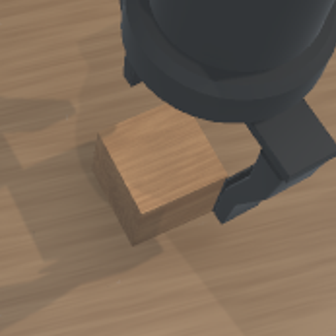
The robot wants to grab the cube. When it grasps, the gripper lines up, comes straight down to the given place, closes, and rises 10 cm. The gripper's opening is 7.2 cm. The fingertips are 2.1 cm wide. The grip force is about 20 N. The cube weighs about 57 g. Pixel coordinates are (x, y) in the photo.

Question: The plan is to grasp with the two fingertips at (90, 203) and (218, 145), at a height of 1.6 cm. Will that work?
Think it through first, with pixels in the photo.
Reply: Way in: clear.
The fingers overlap it by 3.0 cm from their tips.
Width at the pads: 4.5 cm
Once gripped, the pads press on it head-on.
Weight: about 57 g
Center of mass: (157, 172), 0.2 cm horizontally from the middle of where it's gripped
The pads can hold that.
Answer: Yes.
